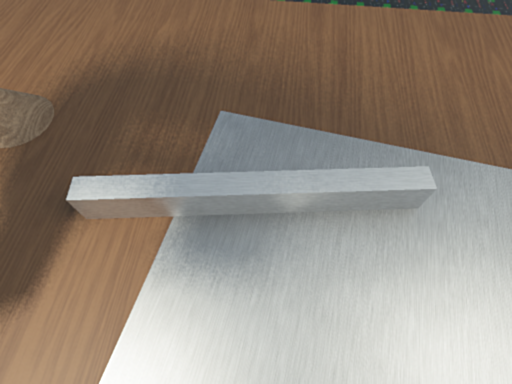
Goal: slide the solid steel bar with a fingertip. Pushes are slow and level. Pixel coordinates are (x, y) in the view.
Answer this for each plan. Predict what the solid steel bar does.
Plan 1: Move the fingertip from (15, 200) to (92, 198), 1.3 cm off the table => It slides along with almost no turn.
